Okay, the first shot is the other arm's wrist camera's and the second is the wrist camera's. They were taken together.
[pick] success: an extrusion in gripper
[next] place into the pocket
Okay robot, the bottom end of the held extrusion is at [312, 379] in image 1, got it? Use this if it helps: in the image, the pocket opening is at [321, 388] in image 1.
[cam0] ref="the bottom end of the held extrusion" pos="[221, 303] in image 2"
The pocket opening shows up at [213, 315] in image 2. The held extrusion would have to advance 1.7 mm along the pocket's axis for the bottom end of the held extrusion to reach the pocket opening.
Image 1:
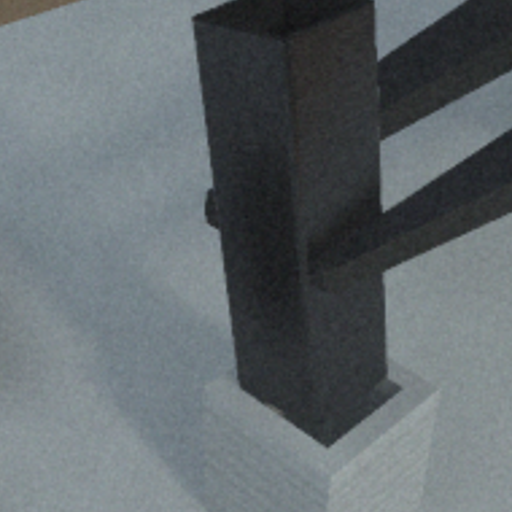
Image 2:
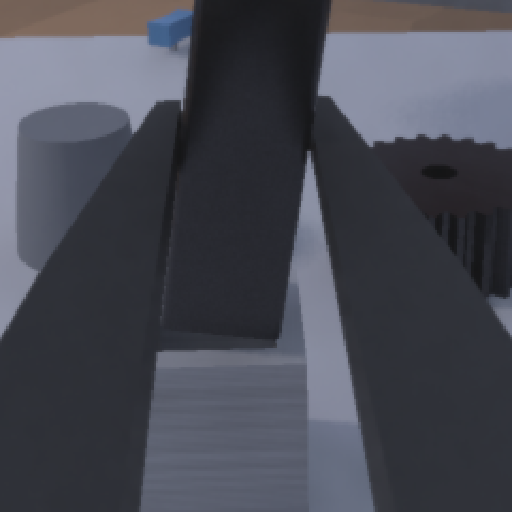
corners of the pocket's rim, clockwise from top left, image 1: [239, 387], [316, 334], [404, 388], [327, 448]
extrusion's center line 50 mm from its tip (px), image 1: [292, 125]
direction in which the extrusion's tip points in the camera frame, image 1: [0.10, 0.83, 0.54]
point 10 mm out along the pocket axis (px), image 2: [210, 264]
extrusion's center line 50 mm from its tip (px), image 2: [256, 26]
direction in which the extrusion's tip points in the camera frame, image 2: [-0.11, 0.93, 0.36]
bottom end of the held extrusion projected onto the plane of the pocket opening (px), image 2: [222, 312]
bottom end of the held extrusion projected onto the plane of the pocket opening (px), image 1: [312, 386]
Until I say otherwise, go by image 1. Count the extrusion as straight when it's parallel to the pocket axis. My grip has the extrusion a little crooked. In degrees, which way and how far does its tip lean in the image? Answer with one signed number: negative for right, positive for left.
-7°
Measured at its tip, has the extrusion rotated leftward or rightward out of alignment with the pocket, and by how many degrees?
Rightward, 7°
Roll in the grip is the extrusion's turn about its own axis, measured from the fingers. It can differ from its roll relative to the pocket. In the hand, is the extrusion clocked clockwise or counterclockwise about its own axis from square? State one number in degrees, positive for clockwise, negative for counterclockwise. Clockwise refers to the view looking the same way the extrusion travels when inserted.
+1
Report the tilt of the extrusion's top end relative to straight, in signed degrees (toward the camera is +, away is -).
-5°
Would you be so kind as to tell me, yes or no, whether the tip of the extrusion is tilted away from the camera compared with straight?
No
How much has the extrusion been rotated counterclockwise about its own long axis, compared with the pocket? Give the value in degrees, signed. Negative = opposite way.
-1
